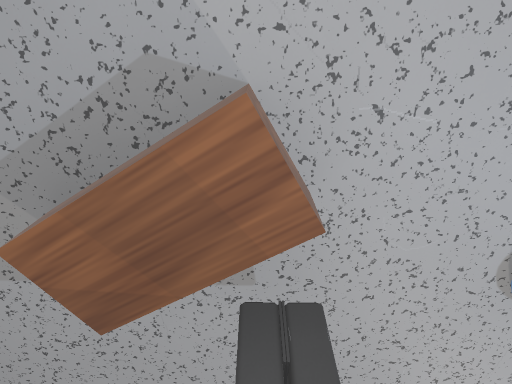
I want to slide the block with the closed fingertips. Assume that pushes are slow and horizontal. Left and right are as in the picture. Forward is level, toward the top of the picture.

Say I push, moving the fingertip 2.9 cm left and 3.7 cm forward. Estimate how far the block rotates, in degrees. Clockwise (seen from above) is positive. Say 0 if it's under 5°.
-6
